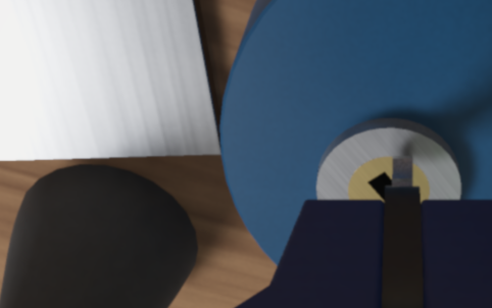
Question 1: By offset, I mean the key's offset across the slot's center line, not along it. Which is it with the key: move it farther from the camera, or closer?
Move it farther from the camera, 5.9 mm.
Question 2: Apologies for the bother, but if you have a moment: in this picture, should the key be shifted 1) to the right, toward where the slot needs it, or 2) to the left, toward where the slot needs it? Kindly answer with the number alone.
2
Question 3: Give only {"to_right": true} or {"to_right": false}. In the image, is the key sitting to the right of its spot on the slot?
{"to_right": true}
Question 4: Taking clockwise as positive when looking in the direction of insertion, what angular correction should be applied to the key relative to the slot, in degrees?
-35°
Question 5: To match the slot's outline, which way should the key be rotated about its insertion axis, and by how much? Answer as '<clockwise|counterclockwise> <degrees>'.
counterclockwise 35
